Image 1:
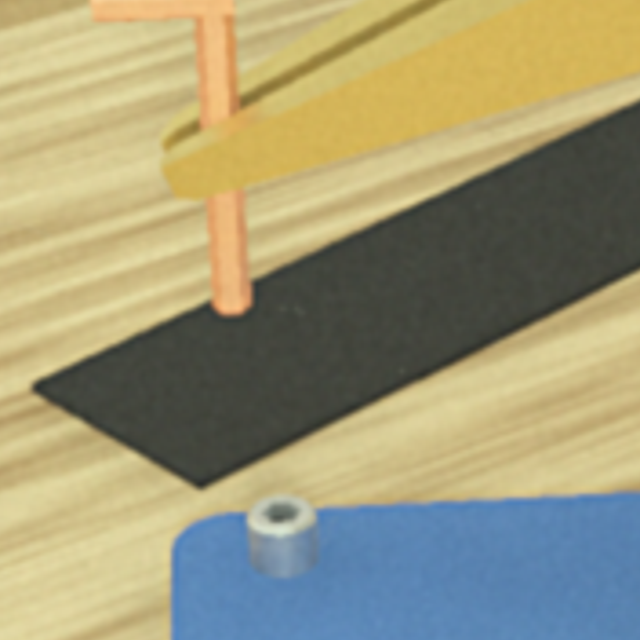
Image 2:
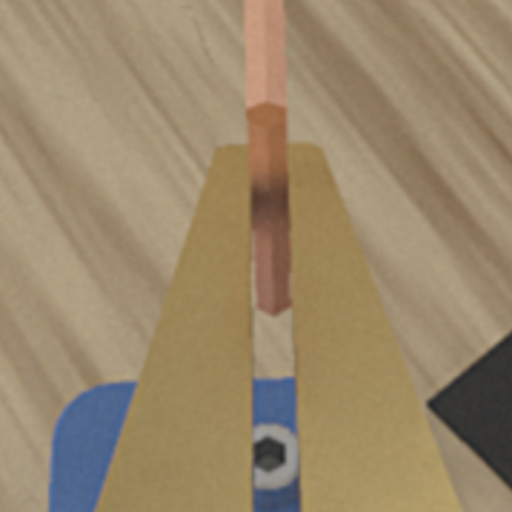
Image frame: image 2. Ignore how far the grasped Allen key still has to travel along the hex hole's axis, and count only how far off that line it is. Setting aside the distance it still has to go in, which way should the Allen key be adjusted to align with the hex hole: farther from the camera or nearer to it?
Nearer
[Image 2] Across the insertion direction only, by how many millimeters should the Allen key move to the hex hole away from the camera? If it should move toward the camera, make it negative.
-3.7 mm
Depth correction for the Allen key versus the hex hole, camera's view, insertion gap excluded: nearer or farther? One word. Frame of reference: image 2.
nearer
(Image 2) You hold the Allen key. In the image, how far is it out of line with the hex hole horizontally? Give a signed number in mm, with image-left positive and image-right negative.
-0.9 mm
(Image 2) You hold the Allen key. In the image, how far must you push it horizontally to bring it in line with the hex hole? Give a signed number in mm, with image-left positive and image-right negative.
+0.9 mm
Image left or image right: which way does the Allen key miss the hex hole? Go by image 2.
Image right
